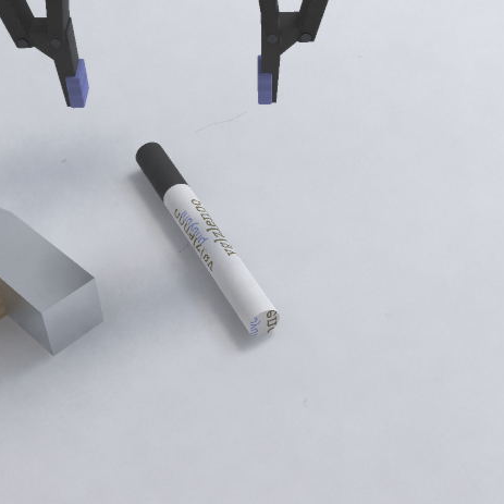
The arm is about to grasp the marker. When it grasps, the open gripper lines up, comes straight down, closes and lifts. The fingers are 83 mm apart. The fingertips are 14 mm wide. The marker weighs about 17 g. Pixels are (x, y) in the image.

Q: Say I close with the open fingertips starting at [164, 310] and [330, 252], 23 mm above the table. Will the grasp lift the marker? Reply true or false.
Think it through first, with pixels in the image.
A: Way in: clear.
Between the pads: nothing. They close 7 mm short of it.
Answer: false
